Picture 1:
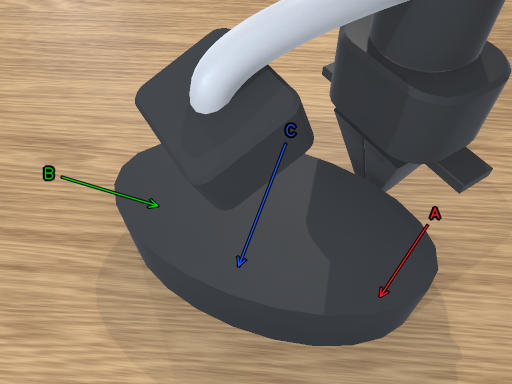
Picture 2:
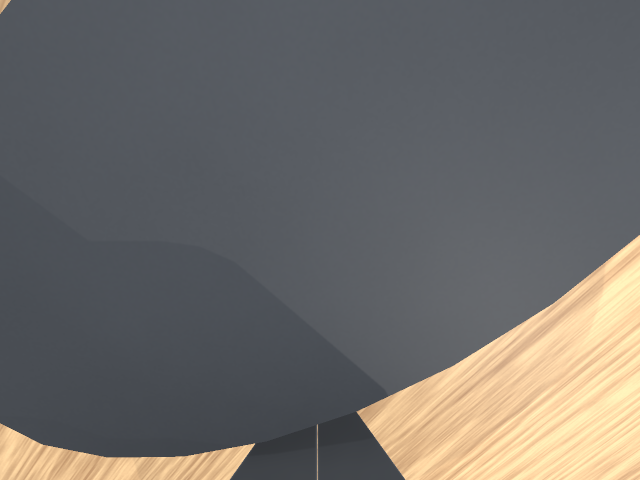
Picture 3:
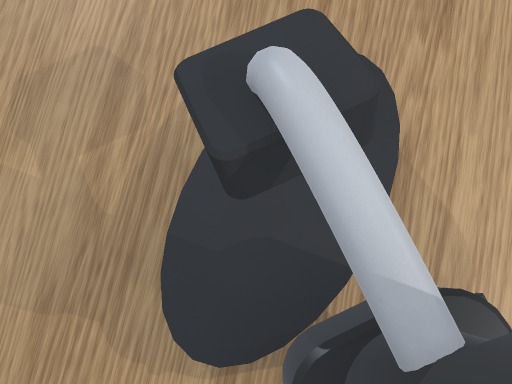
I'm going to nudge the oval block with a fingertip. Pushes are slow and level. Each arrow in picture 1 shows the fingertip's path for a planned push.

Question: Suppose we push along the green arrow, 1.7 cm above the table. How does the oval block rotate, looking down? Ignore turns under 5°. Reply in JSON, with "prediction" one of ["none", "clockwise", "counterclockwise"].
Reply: {"prediction": "none"}
